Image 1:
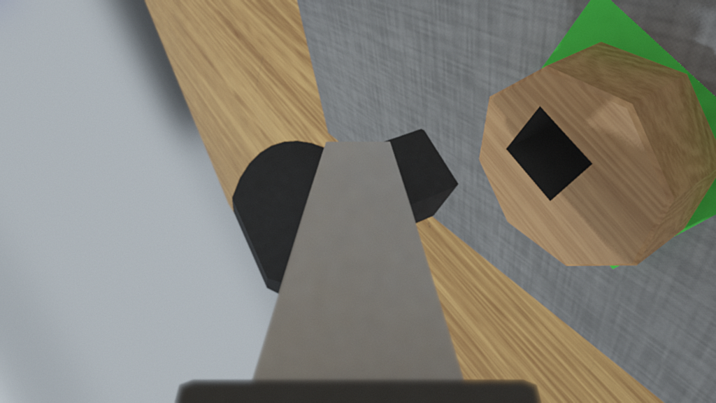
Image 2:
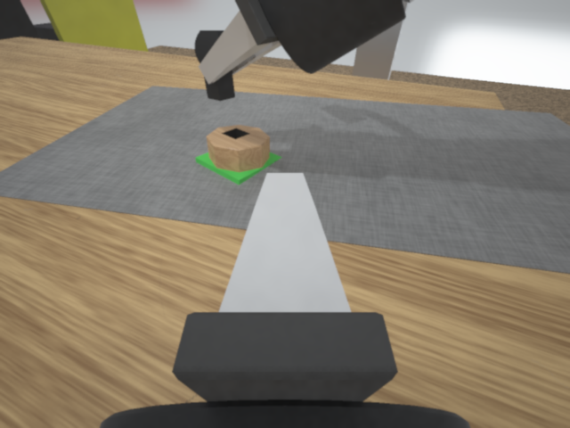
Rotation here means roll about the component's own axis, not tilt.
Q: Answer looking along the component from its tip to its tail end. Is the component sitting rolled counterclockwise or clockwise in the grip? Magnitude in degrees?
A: counterclockwise, 20°

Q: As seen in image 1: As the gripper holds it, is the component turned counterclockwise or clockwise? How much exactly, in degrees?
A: clockwise, 20°

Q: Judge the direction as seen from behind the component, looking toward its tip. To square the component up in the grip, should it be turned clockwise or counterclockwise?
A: counterclockwise
